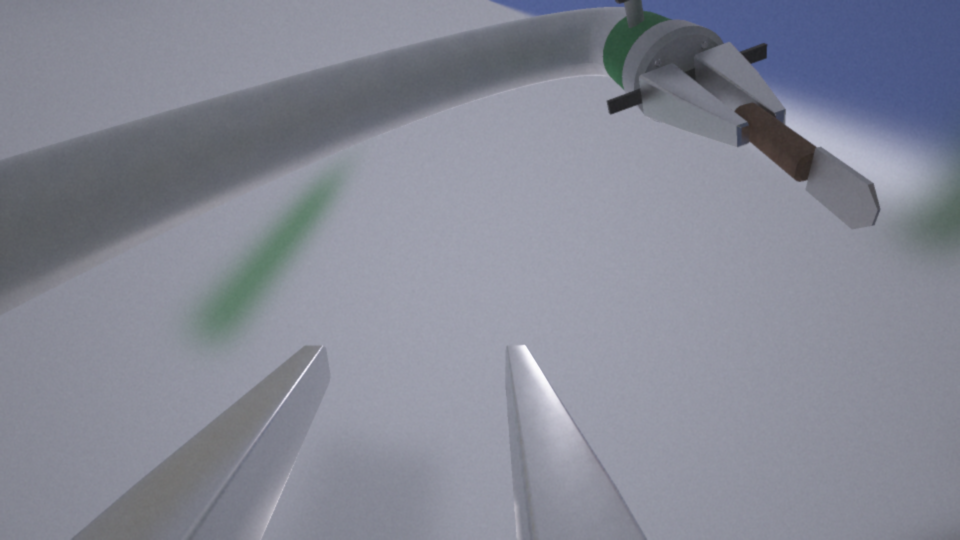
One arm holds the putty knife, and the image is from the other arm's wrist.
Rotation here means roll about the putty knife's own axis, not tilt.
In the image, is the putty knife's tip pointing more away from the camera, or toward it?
toward
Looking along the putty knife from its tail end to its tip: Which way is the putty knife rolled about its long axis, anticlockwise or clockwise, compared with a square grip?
anticlockwise
